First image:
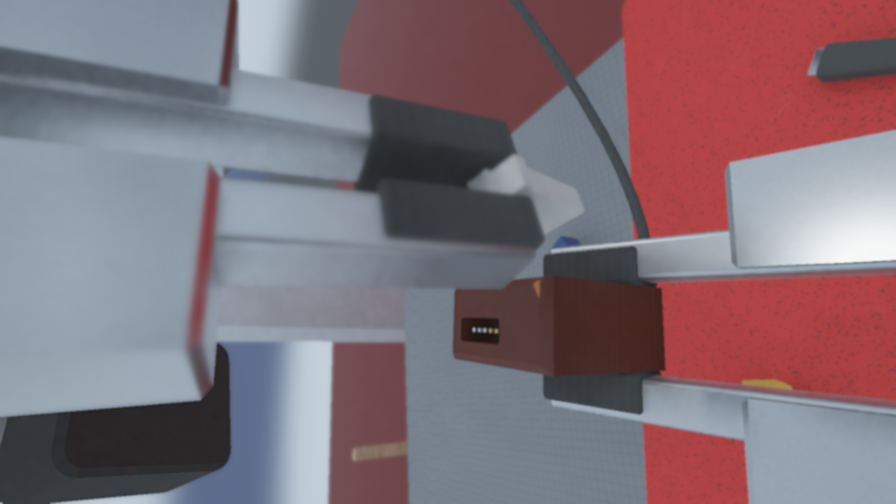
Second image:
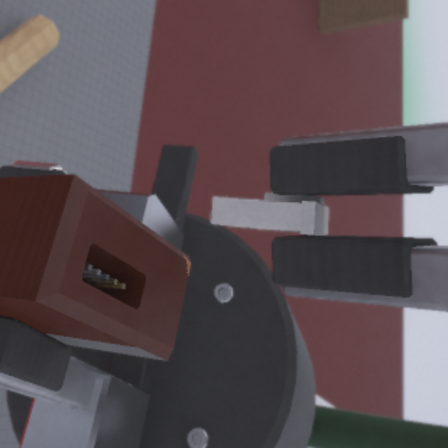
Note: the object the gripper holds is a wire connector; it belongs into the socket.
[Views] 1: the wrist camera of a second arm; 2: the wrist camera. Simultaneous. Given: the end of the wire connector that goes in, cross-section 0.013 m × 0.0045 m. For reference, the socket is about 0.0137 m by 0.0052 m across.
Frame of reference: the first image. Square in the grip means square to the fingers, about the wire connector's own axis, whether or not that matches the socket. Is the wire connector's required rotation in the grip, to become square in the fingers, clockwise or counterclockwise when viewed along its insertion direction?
Counterclockwise
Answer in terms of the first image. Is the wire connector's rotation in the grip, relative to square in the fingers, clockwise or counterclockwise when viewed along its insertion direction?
Clockwise
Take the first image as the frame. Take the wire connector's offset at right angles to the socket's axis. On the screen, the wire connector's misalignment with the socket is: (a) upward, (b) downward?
(a) upward
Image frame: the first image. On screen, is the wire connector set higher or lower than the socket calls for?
higher
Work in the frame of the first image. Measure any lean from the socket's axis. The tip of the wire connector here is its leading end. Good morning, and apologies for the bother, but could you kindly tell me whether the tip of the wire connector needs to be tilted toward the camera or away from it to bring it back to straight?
Toward
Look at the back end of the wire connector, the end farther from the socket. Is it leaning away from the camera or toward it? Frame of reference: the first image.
Toward it
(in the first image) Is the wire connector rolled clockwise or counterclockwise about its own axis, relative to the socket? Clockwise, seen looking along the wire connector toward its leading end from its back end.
counterclockwise
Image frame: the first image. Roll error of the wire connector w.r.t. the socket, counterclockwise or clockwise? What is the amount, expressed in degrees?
20° counterclockwise
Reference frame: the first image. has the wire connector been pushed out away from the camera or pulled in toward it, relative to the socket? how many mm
pulled in toward the camera, 19.2 mm
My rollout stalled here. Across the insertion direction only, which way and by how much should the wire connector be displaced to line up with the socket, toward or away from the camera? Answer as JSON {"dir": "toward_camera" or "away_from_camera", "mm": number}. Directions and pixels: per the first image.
{"dir": "away_from_camera", "mm": 19.2}
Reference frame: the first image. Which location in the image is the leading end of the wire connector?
(548, 219)
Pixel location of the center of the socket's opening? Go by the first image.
(478, 330)
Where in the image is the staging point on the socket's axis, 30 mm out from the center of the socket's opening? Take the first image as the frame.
(335, 326)
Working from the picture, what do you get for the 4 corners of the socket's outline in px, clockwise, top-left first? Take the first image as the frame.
(461, 317), (499, 317), (499, 345), (460, 341)
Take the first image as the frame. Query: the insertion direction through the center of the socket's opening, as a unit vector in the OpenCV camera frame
[0.85, 0.11, 0.51]
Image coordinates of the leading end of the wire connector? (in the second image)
(222, 212)
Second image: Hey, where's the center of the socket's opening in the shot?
(116, 277)
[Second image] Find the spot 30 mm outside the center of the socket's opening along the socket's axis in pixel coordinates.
(334, 294)
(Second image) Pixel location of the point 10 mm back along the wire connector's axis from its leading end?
(279, 216)
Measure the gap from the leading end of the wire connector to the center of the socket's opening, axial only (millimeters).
1.6
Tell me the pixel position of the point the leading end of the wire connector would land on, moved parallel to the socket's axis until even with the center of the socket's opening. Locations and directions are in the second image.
(213, 212)
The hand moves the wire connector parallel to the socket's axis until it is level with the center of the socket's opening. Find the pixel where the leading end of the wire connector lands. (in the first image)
(555, 220)
